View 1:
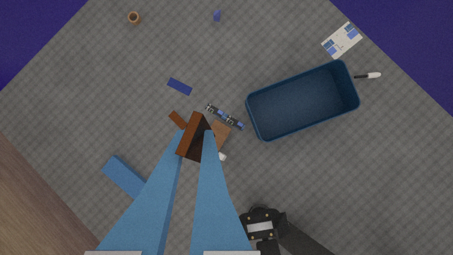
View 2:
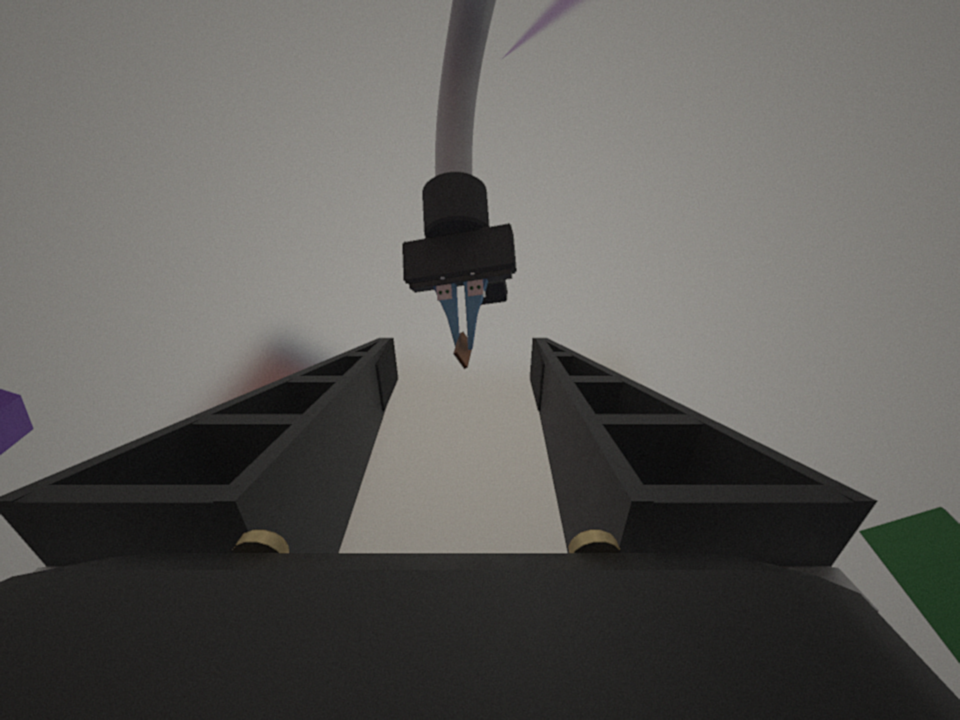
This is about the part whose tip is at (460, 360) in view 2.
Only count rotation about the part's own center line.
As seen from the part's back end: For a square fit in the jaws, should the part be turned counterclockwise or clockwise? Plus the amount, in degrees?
21° counterclockwise
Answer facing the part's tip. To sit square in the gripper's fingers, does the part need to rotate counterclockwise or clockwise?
Clockwise
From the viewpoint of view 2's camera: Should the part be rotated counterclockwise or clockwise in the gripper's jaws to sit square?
Clockwise
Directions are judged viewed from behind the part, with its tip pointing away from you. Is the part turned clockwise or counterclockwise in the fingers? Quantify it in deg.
21° clockwise
